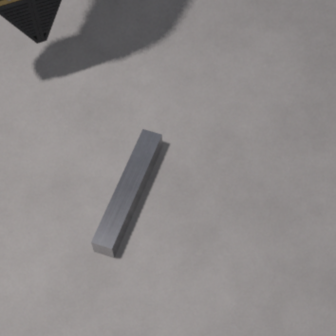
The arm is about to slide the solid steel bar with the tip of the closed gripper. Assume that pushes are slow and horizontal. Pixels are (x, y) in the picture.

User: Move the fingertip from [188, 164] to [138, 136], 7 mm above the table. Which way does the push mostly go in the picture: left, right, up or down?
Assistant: left

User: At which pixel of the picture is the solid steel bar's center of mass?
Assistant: [129, 191]

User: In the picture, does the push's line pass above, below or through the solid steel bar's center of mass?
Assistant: Above it

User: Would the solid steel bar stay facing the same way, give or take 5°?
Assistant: No
